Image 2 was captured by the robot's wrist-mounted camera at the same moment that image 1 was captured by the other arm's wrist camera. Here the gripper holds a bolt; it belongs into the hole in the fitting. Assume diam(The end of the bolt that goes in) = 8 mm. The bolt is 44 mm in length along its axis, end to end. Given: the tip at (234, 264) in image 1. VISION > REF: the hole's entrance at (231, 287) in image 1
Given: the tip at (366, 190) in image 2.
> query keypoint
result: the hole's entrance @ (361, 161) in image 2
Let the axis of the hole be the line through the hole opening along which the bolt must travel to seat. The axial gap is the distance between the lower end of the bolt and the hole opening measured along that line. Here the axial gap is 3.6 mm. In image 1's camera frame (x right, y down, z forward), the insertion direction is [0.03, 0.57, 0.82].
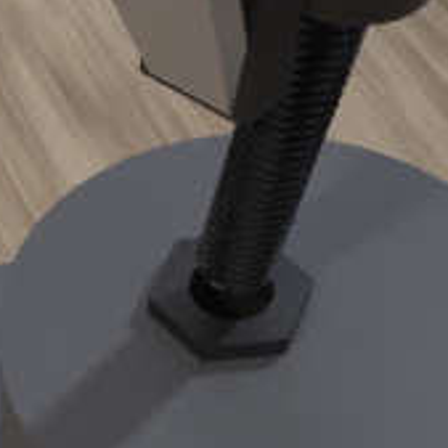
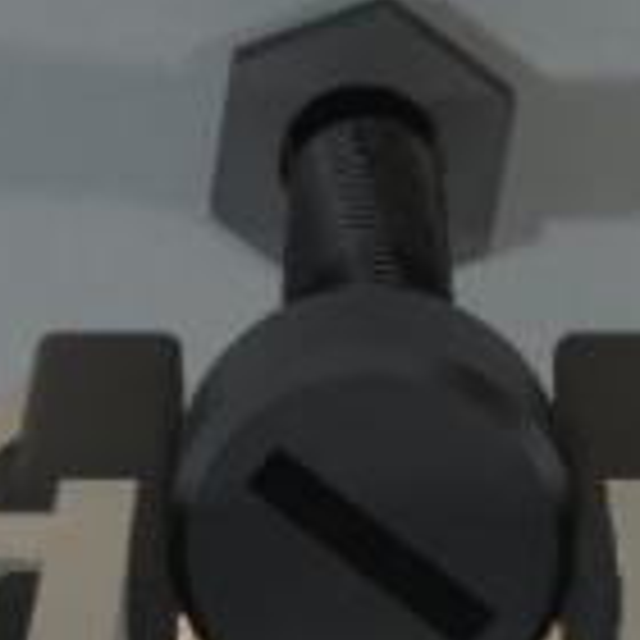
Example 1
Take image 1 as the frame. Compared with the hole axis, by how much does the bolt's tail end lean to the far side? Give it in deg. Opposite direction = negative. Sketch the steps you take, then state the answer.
Tip at (234, 264)
30 mm back along its center line: (314, 29)
If it were straight, that would be at (278, 8)
The difference has a component of 14.0 px to the near side
At about 7.81 px/mm, that's 14.0 / 7.81 = 1.8 mm
Its tail end leans asin(1.8 / 30) = 3° that way, so its tip points to the far side
Final answer: -3
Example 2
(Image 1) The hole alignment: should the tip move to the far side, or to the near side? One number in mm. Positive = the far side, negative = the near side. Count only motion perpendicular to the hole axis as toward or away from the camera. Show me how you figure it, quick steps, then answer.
Image 1: tip at (234, 264), hole at (231, 287)
Image 2: tip at (366, 190), hole at (361, 161)
Let g be the gap along the axis, d the offset away from image 1's camera, and s the offset to the right in image 1
s ≈ -0.1 mm
In image 1 it looks 2.3 mm out along the axis: 0.68 g + 0.73 d = 2.3
In image 2 it looks 0.2 mm across the axis (right is positive): -0.86 d - 0.51 s = 0.2
Solving: g = 3.6 mm, d = -0.2 mm
Final answer: 0.2
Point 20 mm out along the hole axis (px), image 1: (257, 136)
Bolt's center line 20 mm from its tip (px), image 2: (368, 324)
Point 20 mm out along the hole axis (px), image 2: (364, 337)
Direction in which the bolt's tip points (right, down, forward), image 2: [0.00, -0.16, 0.99]
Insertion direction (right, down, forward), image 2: [0.00, -0.28, 0.96]
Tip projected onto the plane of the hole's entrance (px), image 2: (365, 161)
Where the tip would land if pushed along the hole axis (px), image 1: (229, 288)
